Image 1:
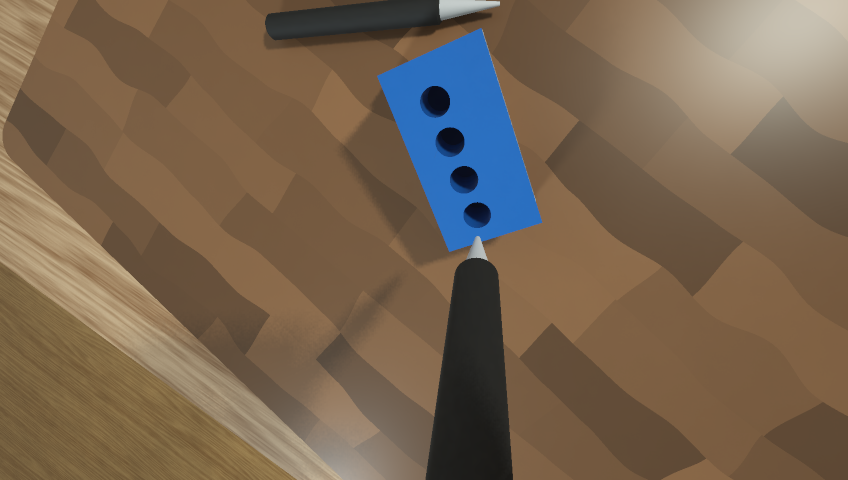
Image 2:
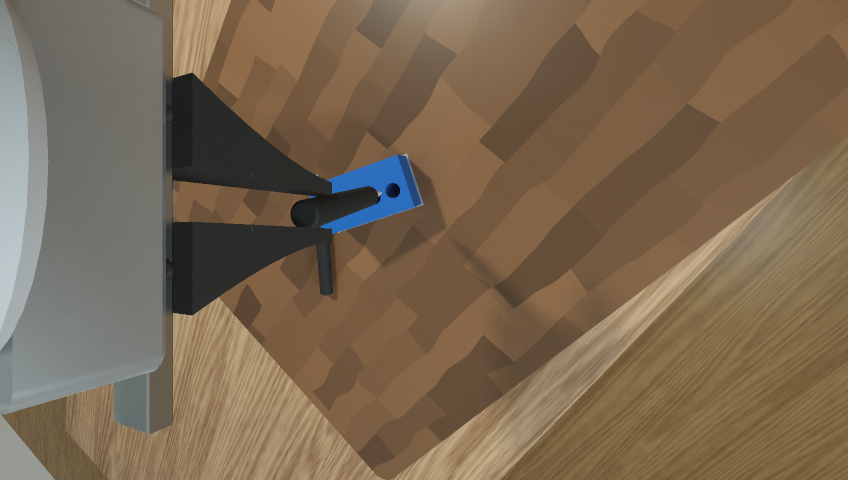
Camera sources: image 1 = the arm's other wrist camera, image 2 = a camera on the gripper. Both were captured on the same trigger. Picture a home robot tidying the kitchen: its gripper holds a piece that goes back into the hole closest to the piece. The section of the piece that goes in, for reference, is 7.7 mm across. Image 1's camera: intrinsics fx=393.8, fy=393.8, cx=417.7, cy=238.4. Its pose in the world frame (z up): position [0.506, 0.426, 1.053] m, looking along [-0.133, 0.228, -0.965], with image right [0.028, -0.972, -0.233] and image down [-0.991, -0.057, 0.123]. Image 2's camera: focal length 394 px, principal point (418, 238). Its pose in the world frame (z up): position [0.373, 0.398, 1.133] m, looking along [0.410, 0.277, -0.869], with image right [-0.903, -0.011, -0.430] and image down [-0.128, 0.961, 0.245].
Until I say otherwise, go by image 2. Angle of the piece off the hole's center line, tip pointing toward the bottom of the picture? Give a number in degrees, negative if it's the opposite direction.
-1
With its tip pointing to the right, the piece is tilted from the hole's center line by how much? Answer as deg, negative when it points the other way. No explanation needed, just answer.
0
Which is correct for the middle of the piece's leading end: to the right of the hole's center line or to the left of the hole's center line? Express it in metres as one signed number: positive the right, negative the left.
-0.0015
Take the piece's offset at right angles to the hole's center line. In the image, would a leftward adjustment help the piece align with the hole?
No
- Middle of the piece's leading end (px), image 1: (477, 238)
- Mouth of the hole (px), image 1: (477, 215)
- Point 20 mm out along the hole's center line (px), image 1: (477, 236)
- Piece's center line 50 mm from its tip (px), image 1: (473, 344)
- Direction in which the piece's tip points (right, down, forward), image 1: [0.15, -0.39, 0.91]
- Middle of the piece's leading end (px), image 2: (380, 192)
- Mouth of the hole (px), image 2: (392, 190)
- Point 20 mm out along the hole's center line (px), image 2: (385, 192)
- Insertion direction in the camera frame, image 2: [0.17, -0.17, 0.97]
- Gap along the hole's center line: 0.0248 m
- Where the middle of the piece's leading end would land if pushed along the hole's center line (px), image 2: (390, 190)
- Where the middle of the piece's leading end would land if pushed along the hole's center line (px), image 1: (477, 211)
